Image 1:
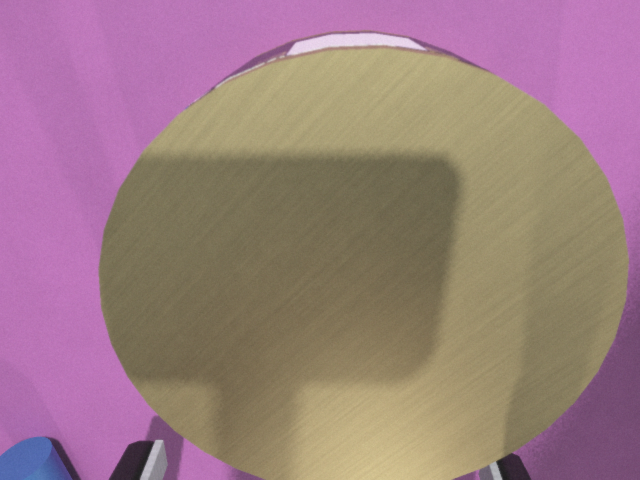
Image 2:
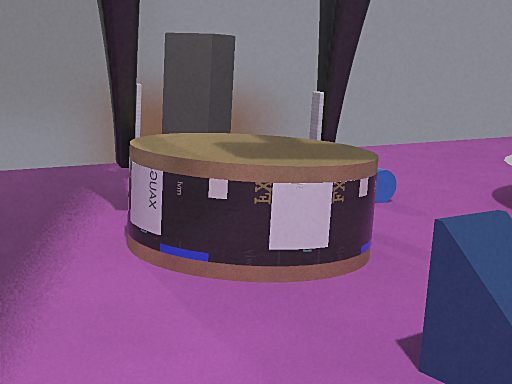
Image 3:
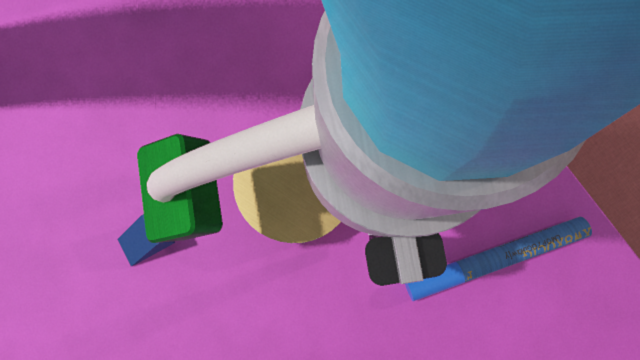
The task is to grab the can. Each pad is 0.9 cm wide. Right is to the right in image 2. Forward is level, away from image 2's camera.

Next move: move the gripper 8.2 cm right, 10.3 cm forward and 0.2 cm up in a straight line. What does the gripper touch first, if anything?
Nothing
